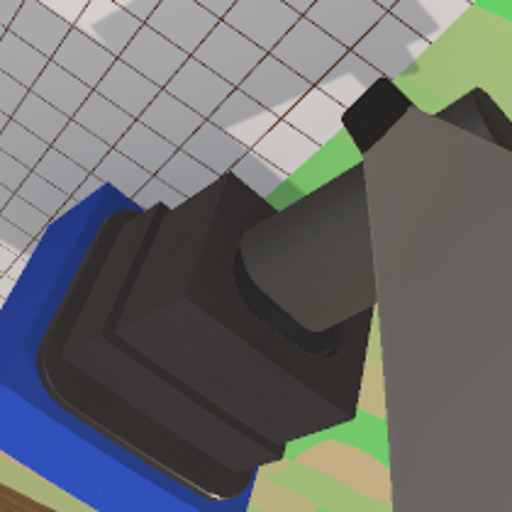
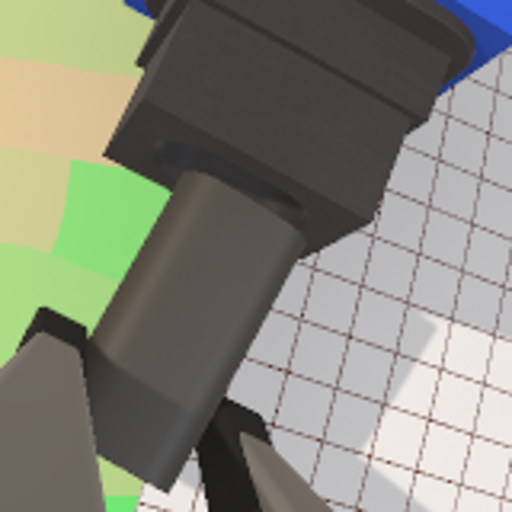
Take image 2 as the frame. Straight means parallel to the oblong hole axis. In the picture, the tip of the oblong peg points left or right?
right
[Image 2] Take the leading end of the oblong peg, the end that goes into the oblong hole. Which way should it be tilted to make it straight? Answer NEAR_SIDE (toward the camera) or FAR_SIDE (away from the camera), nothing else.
FAR_SIDE
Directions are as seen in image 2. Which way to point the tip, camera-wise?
Away from the camera.
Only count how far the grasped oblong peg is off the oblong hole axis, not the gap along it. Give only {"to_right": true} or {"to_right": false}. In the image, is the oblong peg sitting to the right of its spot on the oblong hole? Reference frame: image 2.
{"to_right": true}
